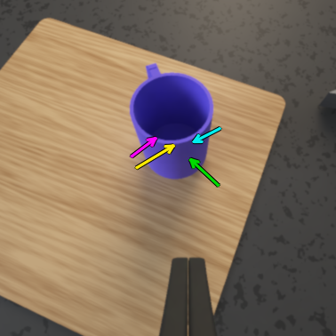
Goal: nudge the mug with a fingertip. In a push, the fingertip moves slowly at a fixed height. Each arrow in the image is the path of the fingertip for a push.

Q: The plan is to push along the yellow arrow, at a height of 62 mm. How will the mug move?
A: It slides, and turns counterclockwise by about 20° (seen from above).

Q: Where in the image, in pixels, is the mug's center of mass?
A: [172, 129]

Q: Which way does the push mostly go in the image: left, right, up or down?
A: right

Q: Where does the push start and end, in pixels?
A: From [136, 167] to [173, 145]
